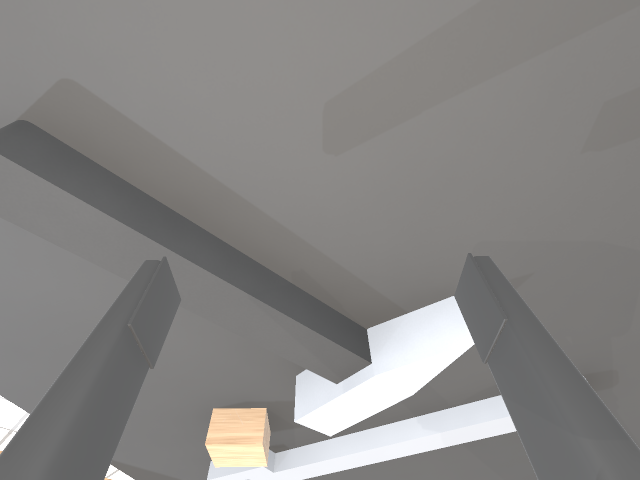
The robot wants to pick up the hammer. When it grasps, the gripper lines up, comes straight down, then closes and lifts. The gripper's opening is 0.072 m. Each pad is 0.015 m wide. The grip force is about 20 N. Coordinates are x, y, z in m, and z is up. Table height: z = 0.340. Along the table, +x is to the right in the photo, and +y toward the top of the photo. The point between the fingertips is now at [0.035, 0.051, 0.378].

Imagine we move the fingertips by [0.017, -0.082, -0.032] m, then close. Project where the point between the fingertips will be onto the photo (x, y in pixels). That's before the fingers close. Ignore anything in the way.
[354, 356]

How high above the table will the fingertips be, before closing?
0.006 m

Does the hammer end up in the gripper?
Yes.

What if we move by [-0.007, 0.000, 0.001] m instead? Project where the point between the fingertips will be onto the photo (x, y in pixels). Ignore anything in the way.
[291, 279]

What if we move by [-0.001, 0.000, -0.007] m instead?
[312, 258]
